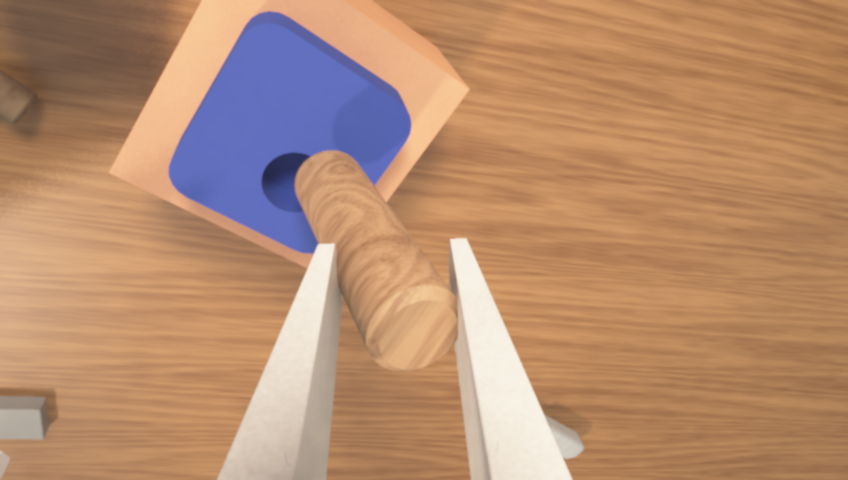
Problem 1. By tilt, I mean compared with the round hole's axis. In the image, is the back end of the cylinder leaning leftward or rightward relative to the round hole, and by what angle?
Rightward, 10°

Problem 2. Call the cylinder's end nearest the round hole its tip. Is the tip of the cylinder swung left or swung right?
It's swung left.

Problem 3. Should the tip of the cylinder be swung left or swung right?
It should be swung right.

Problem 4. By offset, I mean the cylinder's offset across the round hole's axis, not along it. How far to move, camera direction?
5.9 mm away from the camera.

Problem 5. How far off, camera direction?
5.9 mm too close to the camera.

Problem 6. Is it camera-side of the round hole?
Yes.

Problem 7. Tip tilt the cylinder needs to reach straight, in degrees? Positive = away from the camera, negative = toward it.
-2°

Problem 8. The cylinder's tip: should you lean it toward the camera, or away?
toward

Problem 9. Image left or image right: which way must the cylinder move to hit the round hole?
Image left

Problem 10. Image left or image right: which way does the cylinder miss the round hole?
Image right
